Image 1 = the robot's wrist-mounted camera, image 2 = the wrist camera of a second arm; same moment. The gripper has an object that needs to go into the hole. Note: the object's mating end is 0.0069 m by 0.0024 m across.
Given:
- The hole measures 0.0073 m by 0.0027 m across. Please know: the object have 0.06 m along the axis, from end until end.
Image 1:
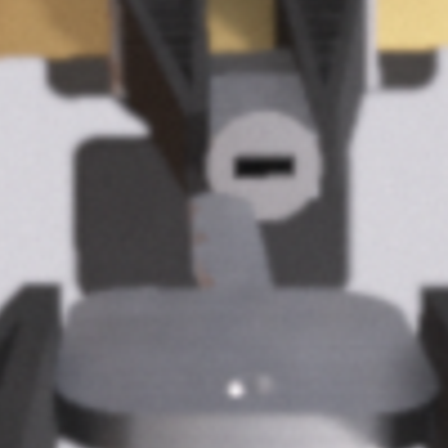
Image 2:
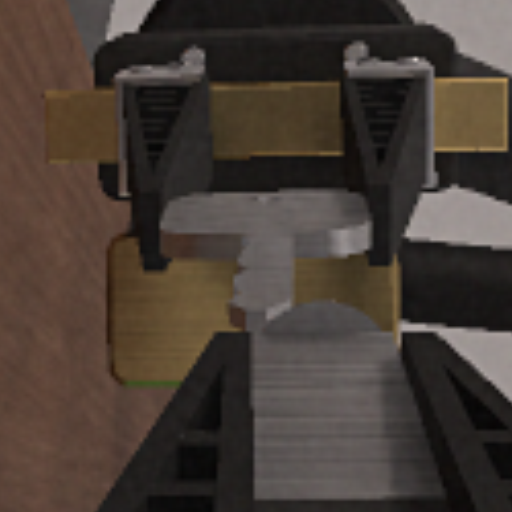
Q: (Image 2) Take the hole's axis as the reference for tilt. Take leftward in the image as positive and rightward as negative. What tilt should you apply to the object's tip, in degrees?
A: -2°
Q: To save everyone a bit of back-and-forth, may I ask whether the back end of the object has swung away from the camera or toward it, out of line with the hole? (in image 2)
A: Away
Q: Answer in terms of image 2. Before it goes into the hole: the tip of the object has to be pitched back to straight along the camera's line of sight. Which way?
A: Away from the lens
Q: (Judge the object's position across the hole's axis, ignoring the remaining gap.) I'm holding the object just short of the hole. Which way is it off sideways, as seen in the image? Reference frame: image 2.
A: Left.
